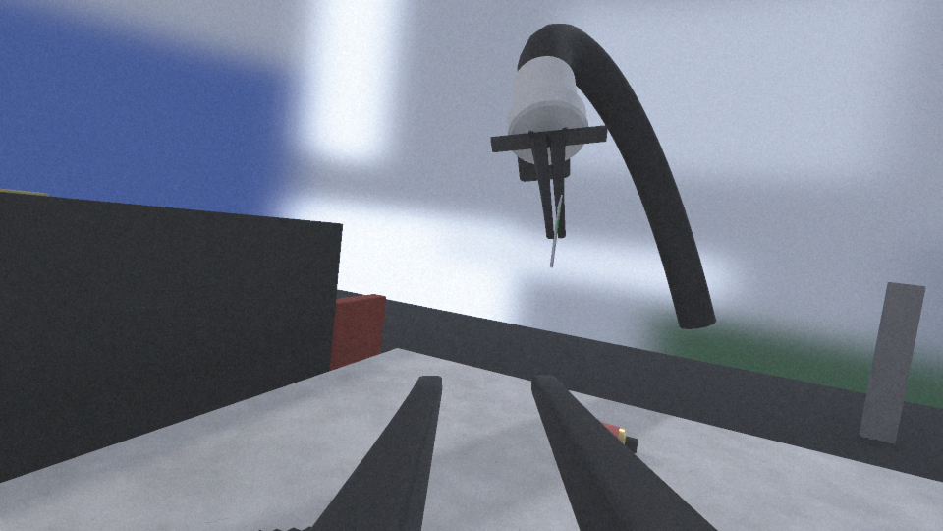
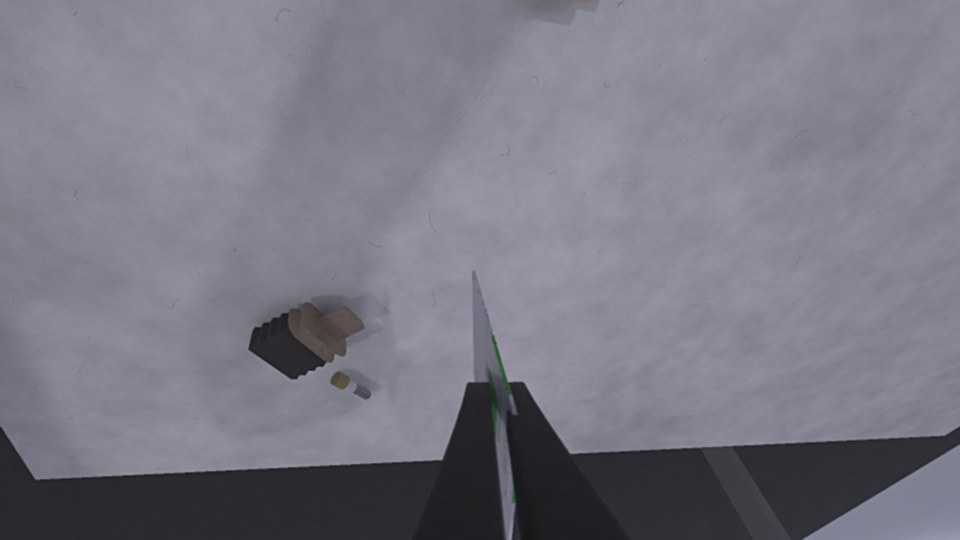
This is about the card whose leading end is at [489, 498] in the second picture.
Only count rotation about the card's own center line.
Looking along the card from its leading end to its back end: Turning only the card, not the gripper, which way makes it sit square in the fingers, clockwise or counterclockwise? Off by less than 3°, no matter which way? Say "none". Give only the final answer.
counterclockwise

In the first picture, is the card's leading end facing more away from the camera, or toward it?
toward

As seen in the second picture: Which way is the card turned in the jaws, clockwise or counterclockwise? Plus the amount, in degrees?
10.5° counterclockwise

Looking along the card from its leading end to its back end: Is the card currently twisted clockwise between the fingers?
yes
